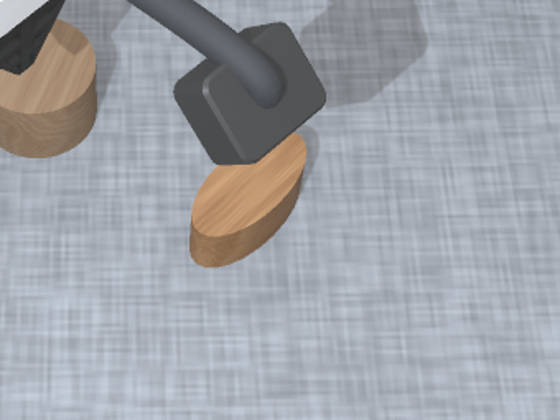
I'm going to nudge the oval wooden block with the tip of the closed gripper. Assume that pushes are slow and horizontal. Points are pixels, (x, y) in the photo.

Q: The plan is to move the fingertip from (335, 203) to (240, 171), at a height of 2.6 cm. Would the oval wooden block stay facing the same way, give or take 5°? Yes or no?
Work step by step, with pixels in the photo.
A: In the photo, it goes mostly left.
The center of mass is at (247, 198). Projected to the push's height, it's at (249, 188).
The push's line passes above the center of mass.
Pushing left, above the center of mass, turns it counterclockwise.
Answer: No
